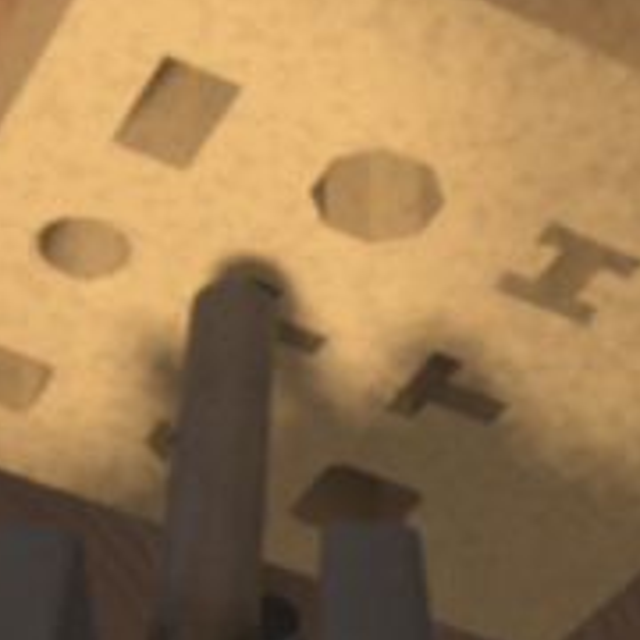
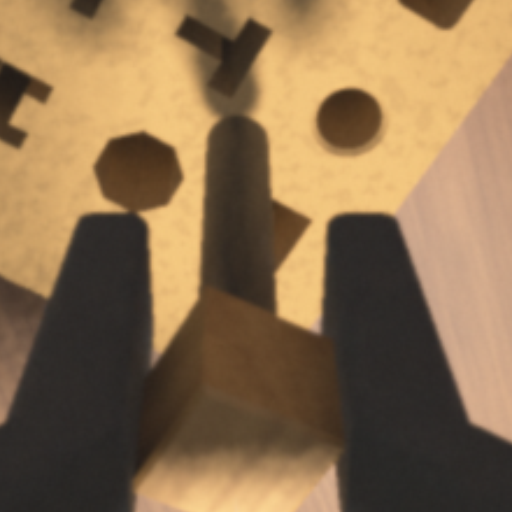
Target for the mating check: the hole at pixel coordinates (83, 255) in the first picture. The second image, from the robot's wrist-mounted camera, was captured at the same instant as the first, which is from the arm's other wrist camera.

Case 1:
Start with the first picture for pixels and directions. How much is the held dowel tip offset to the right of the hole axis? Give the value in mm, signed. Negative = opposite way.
14
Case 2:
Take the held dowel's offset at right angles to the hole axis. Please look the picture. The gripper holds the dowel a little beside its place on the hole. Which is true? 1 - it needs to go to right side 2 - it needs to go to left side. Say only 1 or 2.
2
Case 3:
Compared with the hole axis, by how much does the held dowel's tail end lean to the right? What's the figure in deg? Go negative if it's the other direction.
-0.8
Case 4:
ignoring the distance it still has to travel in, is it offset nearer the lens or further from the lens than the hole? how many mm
nearer the lens, 3 mm
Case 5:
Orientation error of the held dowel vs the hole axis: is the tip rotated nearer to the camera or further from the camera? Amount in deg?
6.7° further
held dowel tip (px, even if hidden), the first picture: (234, 307)
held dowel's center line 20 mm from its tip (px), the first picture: (215, 497)
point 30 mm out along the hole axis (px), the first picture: (23, 566)
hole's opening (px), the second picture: (349, 121)
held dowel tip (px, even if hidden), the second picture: (237, 140)
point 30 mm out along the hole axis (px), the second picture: (381, 233)
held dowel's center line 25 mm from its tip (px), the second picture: (237, 265)
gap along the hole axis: 6 mm
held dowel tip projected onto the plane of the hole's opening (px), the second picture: (237, 122)
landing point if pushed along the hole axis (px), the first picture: (238, 253)
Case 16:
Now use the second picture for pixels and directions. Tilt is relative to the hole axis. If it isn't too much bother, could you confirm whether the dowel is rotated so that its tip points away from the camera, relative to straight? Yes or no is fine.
No
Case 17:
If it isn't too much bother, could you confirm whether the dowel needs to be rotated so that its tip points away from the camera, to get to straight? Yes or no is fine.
Yes
